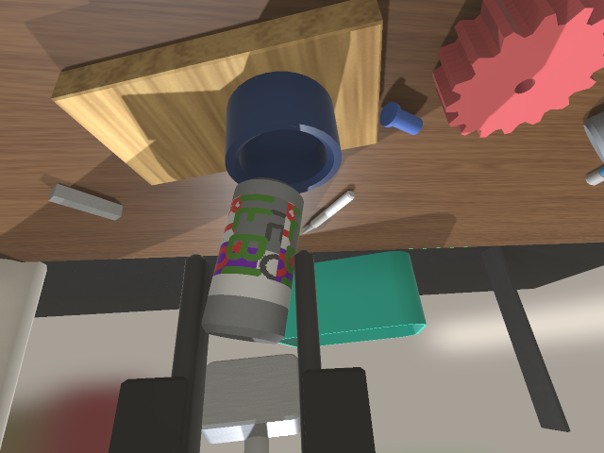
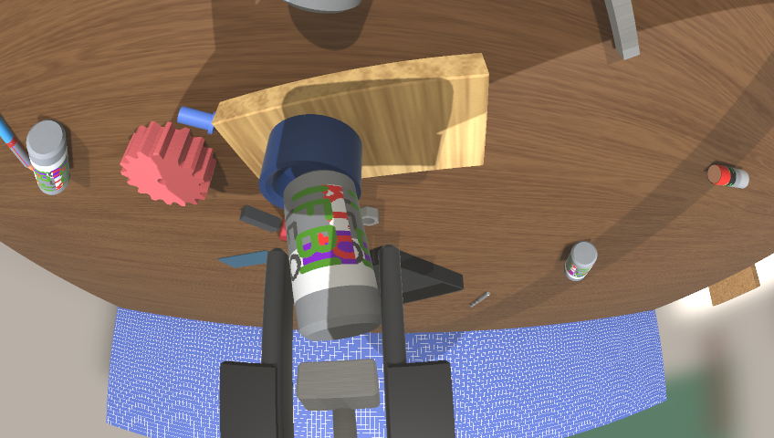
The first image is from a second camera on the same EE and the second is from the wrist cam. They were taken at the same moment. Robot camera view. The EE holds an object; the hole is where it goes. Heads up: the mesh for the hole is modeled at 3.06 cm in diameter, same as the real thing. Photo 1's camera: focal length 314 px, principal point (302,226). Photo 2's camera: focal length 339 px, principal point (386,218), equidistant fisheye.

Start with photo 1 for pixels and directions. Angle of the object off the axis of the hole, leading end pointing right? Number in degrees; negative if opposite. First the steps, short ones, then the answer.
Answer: Leading end at (270,193)
50 mm back along its center line: (242,337)
If it were straight, that would be at (277,337)
The difference has a component of 35.4 px left
At about 3.38 px/mm, that's 35.4 / 3.38 = 10.5 mm
Its rear end leans asin(10.5 / 50) = 12° that way, so its leading end points right
So: 12
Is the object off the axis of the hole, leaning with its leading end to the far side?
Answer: no
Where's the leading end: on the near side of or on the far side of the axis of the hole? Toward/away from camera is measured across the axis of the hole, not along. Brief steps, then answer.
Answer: Photo 1: leading end at (270,193), hole at (284,165)
Photo 2: leading end at (318,188), hole at (309,191)
Let g be the gap along the axis, d the offset away from photo 1's camera, and s the offset to the right in photo 1
s ≈ -5.5 mm
In photo 1 it looks 9.9 mm out along the axis: 0.8 g + 0.6 d + 0.02 s = 9.9
In photo 2 it looks -1.4 mm out along the axis: 0.86 g - 0.5 d + 0.11 s = -1.4
Solving: g = 4.9 mm, d = 10.1 mm
So: far side
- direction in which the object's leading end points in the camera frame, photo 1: [0.13, -0.90, 0.41]
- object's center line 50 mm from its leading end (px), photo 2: (342,331)
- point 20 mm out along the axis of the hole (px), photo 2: (304,239)
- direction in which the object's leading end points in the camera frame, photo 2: [-0.22, -0.86, 0.46]
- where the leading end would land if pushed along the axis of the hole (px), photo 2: (320,176)
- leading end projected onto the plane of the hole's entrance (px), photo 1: (269,182)
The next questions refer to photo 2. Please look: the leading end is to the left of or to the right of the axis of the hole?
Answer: right
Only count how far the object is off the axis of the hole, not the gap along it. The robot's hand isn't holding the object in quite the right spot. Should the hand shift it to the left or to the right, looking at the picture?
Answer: It should shift it to the left.
